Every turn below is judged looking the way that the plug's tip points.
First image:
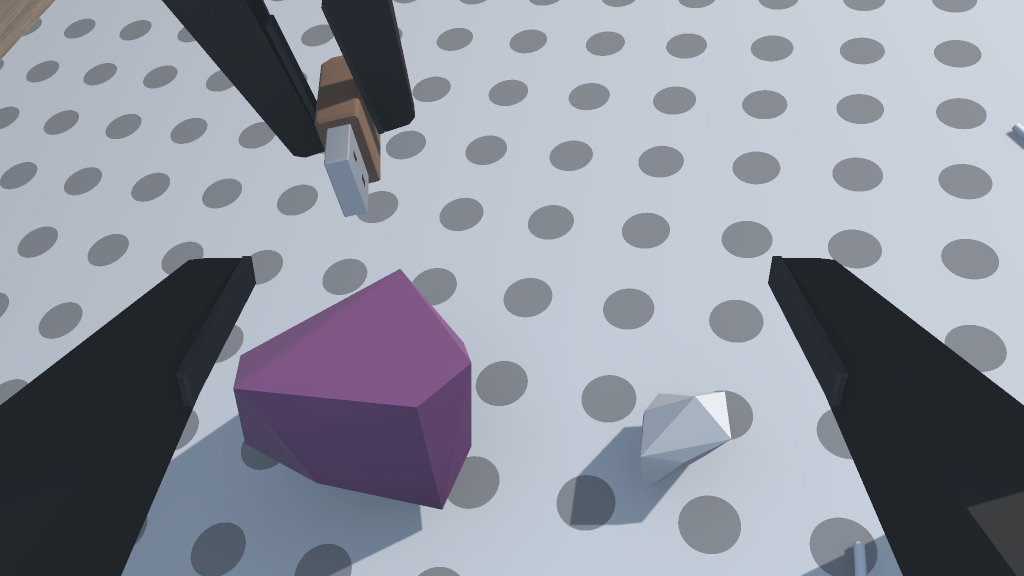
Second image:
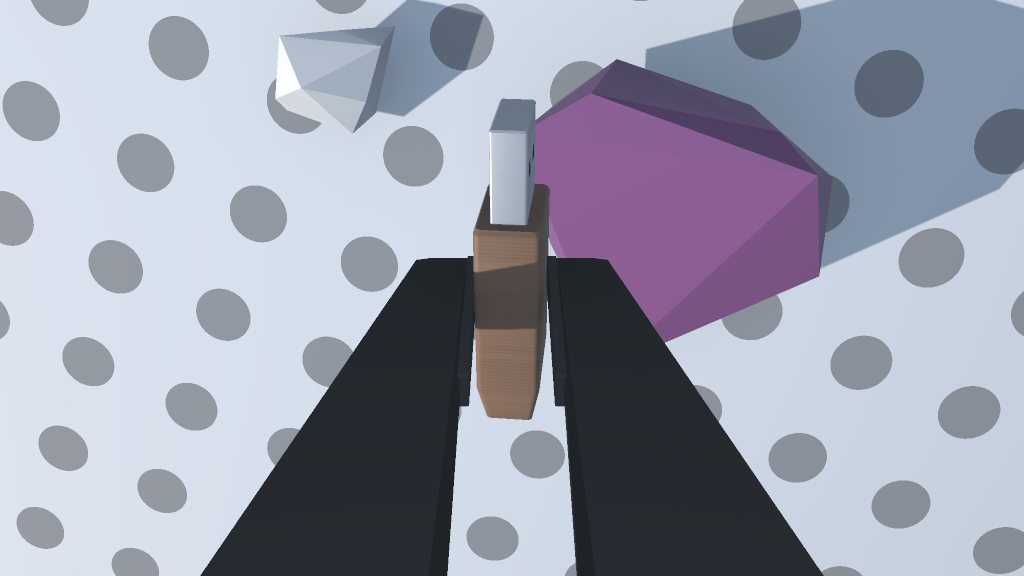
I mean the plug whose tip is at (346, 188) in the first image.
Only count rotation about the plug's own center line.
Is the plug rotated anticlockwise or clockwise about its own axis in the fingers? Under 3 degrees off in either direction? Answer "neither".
Anticlockwise
